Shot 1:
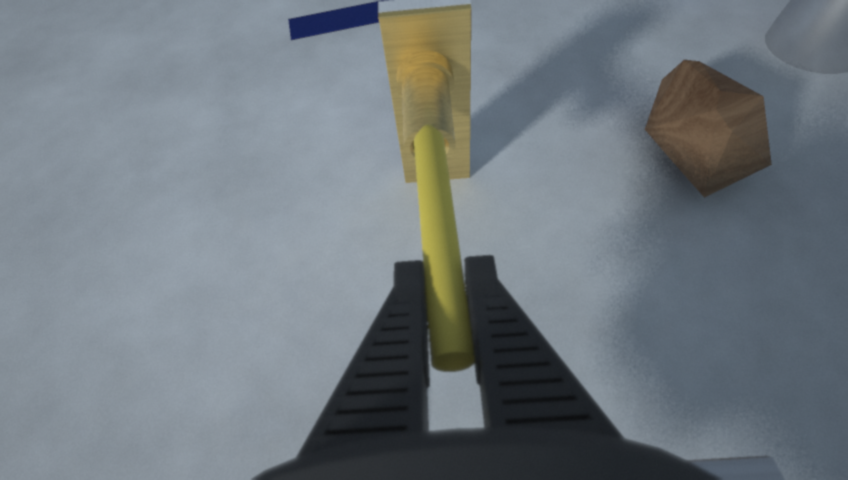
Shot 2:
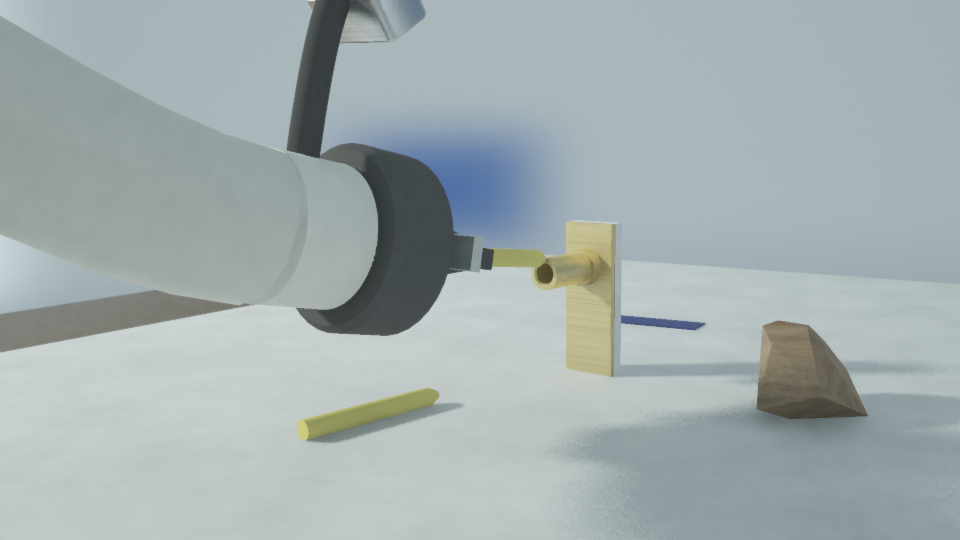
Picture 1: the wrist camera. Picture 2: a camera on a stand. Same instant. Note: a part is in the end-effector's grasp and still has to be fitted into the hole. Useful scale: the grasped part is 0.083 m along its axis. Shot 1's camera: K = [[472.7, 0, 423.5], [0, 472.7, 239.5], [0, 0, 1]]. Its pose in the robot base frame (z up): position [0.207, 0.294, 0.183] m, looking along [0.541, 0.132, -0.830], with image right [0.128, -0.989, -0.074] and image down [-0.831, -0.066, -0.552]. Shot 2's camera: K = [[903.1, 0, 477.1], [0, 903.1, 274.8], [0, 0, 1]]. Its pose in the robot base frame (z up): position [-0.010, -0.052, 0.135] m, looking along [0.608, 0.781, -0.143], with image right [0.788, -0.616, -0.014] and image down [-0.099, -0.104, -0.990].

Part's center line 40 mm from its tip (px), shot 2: [497, 257]
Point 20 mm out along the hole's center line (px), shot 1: [432, 192]
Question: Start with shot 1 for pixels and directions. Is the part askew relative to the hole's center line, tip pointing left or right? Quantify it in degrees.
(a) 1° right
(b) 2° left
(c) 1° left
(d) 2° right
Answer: b
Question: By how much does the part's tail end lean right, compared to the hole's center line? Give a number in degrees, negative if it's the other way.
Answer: 2
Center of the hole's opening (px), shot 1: [429, 147]
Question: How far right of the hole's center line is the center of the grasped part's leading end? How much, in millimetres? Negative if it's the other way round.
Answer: -0.2
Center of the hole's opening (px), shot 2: [543, 274]
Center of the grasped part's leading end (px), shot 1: [427, 130]
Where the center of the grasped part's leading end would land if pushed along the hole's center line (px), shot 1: [427, 129]
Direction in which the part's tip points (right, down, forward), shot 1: [-0.06, -0.76, 0.65]
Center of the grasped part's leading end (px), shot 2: [543, 258]
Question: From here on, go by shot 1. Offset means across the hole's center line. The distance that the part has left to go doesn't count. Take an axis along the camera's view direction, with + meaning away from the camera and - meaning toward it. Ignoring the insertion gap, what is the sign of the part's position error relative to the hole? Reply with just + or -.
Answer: -
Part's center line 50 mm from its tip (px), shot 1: [440, 245]
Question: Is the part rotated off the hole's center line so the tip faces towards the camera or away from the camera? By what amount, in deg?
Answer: Away, 7°
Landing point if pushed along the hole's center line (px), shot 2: [543, 258]
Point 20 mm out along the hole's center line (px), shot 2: [520, 278]
